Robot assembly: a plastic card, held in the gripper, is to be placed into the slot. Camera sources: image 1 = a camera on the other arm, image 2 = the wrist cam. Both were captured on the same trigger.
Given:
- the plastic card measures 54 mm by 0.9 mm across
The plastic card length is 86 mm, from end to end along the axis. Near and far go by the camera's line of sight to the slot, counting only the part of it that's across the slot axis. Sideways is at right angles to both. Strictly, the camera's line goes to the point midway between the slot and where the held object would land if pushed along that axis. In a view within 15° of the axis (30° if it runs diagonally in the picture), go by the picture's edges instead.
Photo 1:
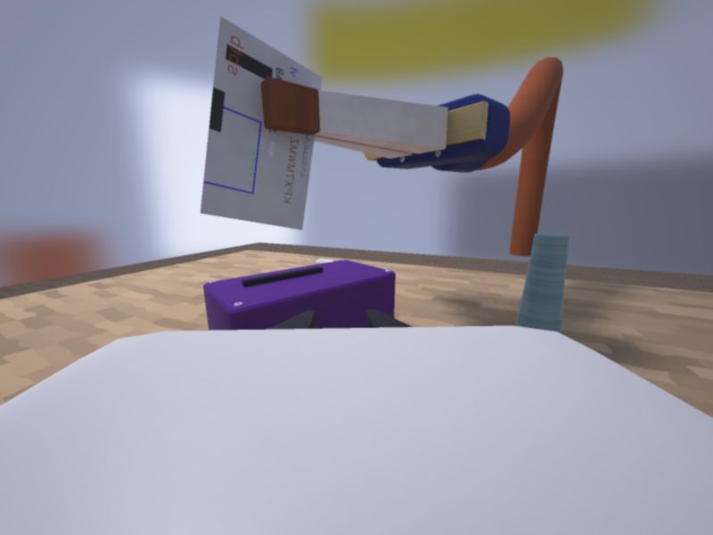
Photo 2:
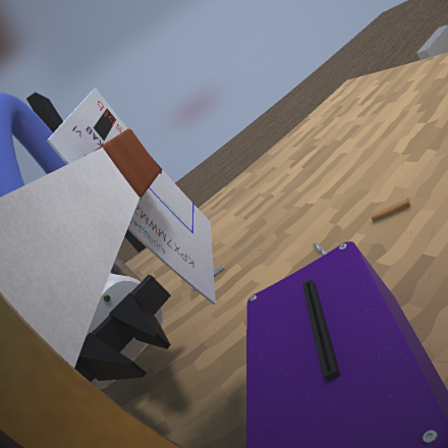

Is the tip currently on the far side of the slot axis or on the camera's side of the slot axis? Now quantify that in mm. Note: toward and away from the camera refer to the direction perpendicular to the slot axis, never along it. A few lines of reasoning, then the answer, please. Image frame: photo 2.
Photo 2: tip at [212, 258], slot at [316, 321]
Photo 1: tip at [257, 222], slot at [285, 273]
Let g be the gap along the axis, d the offset away from photo 2's camera, and s the offset to the right in photo 2
s ≈ -13.5 mm
In photo 2 it looks 50.1 mm out along the axis: 0.75 g + 0.66 d + 0.04 s = 50.1
In photo 1 it looks 27.1 mm out along the axis: 0.97 g - 0.18 d + 0.16 s = 27.1
Solving: g = 36.7 mm, d = 35.1 mm
Answer: Far side, 35.1 mm
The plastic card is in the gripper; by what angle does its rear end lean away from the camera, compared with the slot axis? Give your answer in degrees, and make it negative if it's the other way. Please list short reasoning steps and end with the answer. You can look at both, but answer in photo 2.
If it were straight, the plastic card would be seen about 66° from end-on
It's seen about 55° from end-on
Its rear end leans 66 - 55 = 11° towards the camera, so its tip points away from the camera
Answer: -11
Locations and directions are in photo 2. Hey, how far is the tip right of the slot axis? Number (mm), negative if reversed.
-13.5
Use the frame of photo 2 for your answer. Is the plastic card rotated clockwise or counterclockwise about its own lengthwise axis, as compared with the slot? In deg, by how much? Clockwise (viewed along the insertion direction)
0°
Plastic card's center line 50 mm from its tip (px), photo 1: [268, 124]
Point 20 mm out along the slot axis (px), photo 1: [284, 244]
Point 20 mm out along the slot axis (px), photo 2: [289, 293]
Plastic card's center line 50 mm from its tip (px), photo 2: [135, 181]
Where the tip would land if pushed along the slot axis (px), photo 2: [259, 308]
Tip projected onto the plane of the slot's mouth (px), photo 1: [262, 289]
